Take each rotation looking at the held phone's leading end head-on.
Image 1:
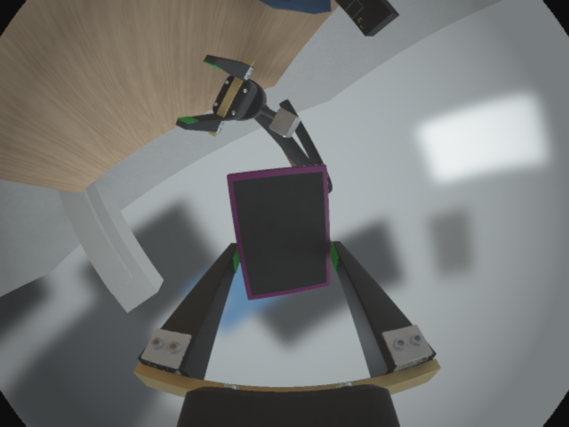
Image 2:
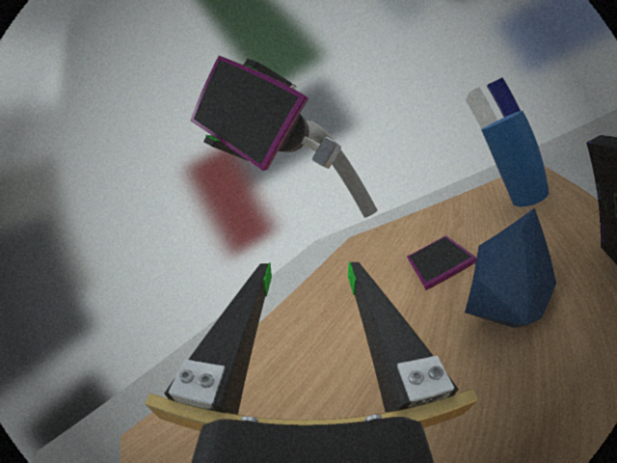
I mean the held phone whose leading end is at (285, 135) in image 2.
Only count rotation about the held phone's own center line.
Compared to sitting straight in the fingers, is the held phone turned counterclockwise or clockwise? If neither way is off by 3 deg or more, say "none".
counterclockwise
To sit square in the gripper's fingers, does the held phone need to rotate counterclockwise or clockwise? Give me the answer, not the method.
clockwise
